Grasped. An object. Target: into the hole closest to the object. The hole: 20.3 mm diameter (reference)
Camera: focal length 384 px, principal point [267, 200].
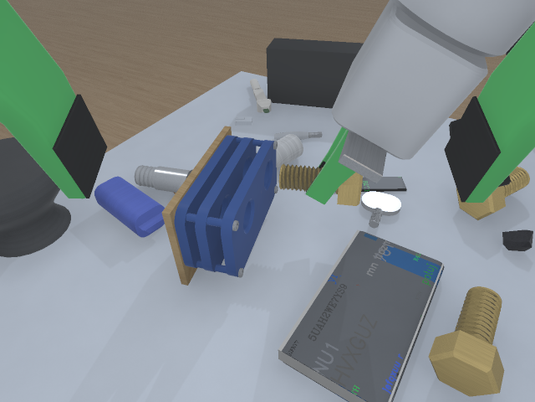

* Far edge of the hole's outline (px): [271, 175]
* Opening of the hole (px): [268, 174]
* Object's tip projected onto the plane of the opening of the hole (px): [268, 174]
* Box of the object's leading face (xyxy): [278, 164, 283, 188]
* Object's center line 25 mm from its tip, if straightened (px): [313, 181]
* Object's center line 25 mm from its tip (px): [314, 179]
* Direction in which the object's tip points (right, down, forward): [-0.97, -0.09, 0.20]
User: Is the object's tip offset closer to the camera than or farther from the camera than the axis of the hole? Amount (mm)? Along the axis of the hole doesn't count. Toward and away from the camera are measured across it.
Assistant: Hard to tell from this view: probably between 6.0 mm closer and 8.0 mm farther. A closer look or another angle would help.
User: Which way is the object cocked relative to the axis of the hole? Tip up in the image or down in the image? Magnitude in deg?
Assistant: 4 degrees down
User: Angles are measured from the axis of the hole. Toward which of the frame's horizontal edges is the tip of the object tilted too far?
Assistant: Toward the bottom edge
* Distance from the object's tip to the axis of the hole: 0.1 mm
